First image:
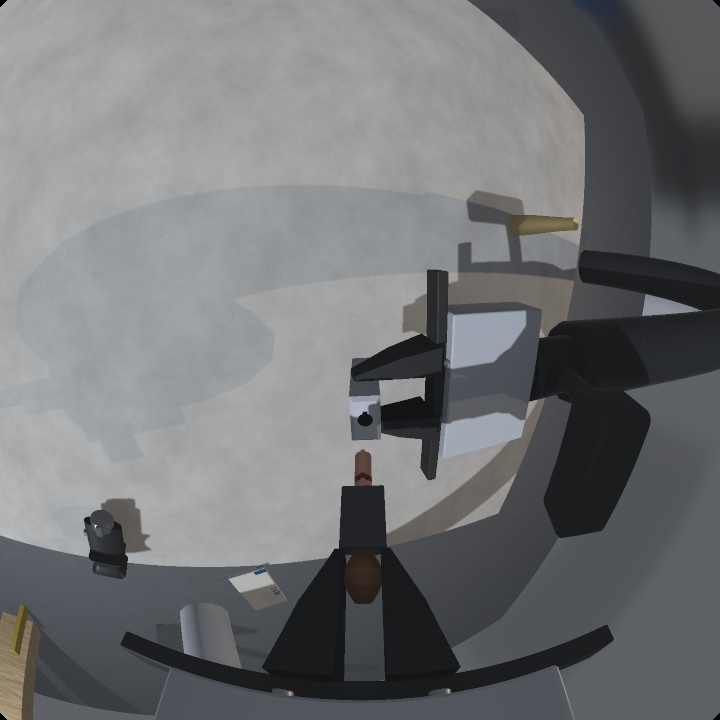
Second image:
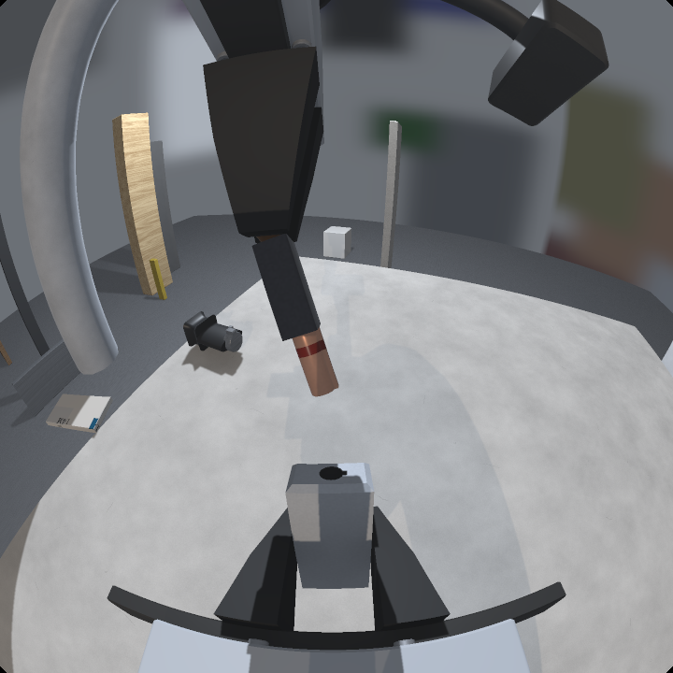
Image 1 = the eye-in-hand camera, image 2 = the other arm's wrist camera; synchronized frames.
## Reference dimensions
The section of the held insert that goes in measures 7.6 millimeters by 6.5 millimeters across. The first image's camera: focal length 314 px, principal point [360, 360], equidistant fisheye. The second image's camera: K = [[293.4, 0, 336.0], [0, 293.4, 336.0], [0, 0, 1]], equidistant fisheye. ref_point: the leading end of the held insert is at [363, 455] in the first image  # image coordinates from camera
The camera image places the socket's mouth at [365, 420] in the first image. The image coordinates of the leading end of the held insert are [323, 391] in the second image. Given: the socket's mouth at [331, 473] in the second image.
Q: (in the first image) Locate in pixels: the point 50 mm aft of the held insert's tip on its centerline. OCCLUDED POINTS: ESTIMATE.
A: [363, 577]

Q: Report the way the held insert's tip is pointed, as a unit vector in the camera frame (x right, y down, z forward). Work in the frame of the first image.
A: [0.00, -0.60, 0.80]

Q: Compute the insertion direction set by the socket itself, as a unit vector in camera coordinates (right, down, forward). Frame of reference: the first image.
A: [0.01, -0.35, 0.94]

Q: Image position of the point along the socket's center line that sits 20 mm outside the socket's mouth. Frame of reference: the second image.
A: [328, 412]

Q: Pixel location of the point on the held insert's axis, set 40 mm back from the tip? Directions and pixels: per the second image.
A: [275, 246]

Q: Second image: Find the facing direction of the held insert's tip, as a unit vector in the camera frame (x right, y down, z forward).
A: [0.31, 0.94, 0.13]

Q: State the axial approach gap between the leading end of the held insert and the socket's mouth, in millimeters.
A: 25.7 mm

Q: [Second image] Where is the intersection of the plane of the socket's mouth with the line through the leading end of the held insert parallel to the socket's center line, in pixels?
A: [327, 471]

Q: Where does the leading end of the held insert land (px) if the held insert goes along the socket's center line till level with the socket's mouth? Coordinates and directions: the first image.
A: [363, 422]

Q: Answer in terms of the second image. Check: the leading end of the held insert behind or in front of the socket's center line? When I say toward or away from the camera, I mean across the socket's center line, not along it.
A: behind

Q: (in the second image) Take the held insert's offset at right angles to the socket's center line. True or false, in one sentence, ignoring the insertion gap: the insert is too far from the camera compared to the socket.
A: True, it is too far from the camera.

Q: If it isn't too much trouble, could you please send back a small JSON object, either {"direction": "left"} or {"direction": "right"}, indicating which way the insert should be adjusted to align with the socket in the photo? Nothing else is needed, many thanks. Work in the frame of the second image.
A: {"direction": "right"}

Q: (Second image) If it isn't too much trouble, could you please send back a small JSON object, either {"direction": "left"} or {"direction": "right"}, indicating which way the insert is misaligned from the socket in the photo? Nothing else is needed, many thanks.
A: {"direction": "left"}

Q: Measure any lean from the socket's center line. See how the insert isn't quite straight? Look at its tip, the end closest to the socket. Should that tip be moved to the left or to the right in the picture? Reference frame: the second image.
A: Left
